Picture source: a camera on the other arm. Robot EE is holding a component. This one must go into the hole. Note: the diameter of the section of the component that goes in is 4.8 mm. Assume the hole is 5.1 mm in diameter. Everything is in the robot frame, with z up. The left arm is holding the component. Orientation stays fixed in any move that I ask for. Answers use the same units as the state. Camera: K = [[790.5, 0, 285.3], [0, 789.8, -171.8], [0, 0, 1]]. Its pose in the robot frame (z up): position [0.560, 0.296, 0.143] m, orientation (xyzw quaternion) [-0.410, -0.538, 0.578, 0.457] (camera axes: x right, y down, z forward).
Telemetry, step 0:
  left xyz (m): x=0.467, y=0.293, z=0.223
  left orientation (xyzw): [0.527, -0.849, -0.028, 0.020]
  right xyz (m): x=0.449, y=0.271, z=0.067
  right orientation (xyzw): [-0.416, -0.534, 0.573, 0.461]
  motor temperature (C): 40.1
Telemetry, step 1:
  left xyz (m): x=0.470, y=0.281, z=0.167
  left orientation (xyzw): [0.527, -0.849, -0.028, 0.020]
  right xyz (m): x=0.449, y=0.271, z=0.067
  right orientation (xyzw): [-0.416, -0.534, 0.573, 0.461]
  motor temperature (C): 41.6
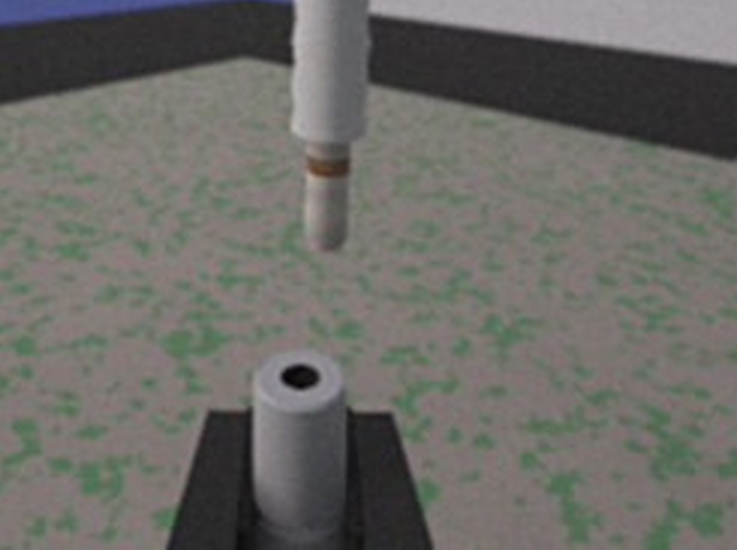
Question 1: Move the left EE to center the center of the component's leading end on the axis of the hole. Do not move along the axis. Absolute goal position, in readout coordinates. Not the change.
x=0.460, y=0.276, z=0.167

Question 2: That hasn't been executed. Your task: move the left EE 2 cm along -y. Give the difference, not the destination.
x=0.000, y=-0.020, z=0.000

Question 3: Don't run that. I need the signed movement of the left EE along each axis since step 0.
x=0.003, y=-0.012, z=-0.056
